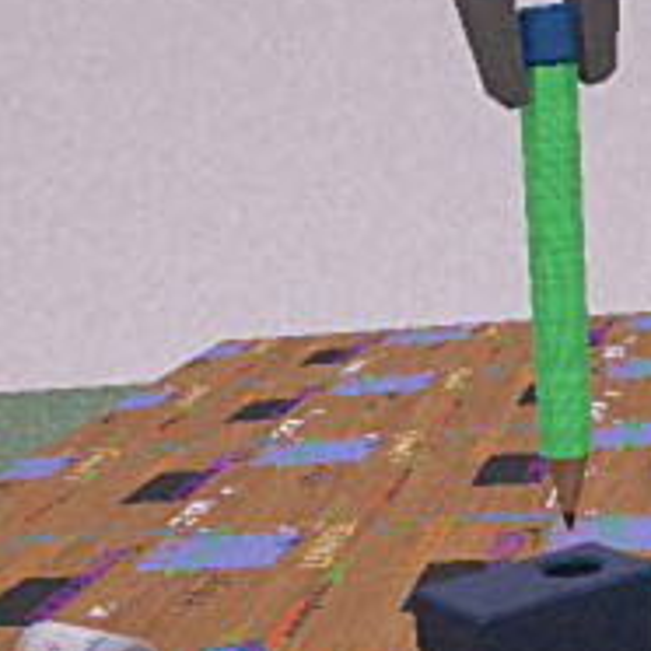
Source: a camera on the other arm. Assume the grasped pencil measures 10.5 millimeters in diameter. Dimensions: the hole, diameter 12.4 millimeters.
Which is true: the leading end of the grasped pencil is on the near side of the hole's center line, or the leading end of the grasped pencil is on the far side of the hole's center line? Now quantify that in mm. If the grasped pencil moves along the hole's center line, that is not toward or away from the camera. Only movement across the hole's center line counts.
Can't tell exactly from this view: somewhere between 1.0 mm to the near side and 9.0 mm to the far side. I'd look again from closer, or from another side.
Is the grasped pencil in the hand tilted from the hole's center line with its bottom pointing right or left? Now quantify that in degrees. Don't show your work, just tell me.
0°
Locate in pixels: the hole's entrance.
(571,566)
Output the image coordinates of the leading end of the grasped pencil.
(570,529)
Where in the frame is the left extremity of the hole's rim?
(541,568)
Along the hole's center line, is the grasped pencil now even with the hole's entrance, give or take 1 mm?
no
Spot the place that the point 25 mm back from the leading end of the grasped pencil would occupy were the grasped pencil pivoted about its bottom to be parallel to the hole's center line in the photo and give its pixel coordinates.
(563,400)
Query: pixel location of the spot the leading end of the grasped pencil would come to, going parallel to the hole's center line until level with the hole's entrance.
(572,565)
